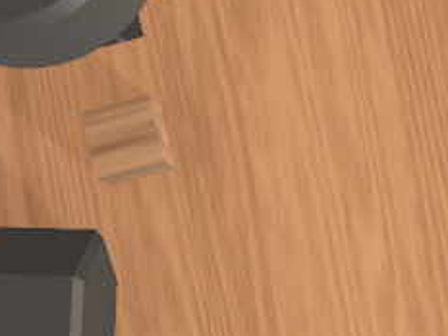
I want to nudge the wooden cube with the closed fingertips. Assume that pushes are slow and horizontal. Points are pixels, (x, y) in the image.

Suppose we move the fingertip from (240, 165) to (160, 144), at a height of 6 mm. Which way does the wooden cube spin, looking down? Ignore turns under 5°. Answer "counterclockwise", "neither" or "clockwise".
neither
